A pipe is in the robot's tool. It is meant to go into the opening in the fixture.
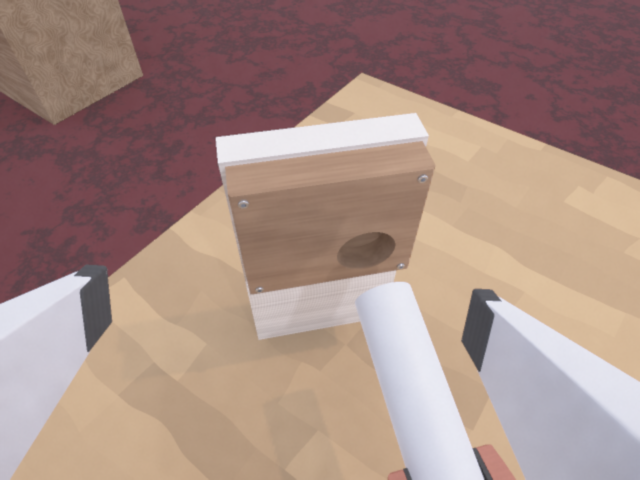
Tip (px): (382,295)
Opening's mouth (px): (366,251)
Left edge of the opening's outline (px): (337,261)
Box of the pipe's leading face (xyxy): [354, 282, 410, 307]
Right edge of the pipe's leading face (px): (410,286)
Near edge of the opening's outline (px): (360,234)
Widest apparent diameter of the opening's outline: 60 px
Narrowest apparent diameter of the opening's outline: 34 px
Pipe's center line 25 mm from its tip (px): (399,344)
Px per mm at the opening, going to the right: 1.9
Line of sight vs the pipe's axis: 72°
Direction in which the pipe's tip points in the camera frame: [-0.25, -0.85, 0.46]
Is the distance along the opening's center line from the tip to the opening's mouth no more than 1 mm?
No
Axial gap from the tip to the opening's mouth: 26.9 mm
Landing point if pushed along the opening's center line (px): (367,251)
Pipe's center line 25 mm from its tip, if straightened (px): (398,341)
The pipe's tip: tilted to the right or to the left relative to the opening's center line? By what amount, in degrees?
0°
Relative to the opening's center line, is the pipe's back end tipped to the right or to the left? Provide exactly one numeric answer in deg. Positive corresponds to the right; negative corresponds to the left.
0
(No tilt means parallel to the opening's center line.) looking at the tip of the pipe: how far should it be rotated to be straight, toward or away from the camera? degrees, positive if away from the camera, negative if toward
+10°
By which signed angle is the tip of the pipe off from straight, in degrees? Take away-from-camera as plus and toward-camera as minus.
-10°
